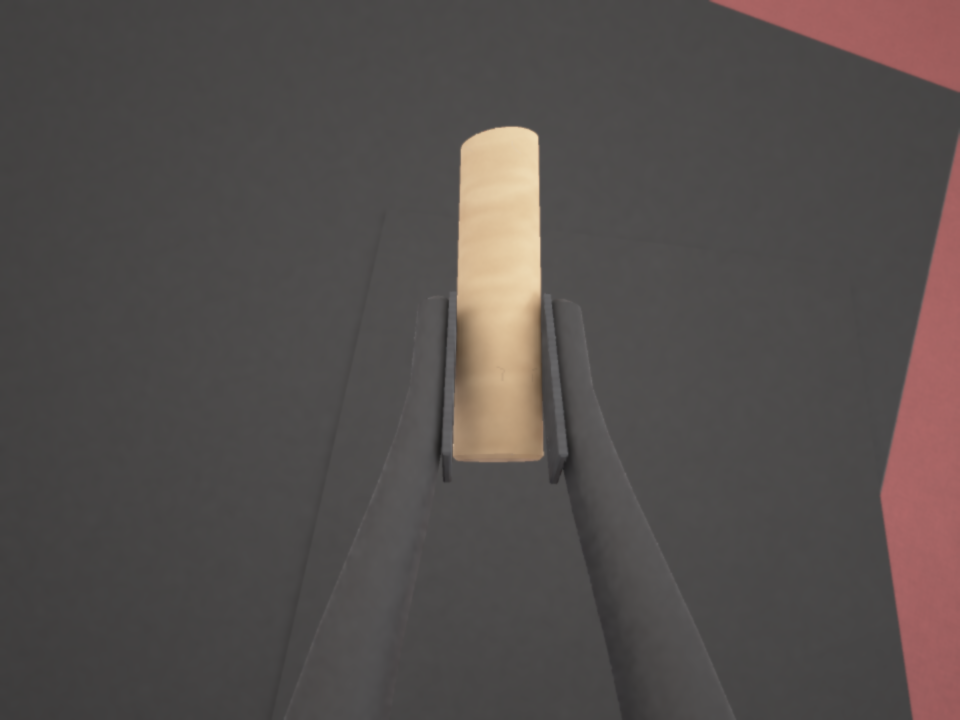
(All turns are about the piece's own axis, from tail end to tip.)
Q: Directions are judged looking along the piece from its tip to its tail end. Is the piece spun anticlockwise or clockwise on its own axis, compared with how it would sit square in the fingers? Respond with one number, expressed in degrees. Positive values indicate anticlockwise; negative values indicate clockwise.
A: -21.9
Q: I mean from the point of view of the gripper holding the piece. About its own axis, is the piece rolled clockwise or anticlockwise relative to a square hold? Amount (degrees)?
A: anticlockwise, 21.9°
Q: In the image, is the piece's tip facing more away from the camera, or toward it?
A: away
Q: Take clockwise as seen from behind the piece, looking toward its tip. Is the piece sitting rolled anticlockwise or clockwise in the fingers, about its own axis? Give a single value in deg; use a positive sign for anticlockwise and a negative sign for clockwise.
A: 21.9
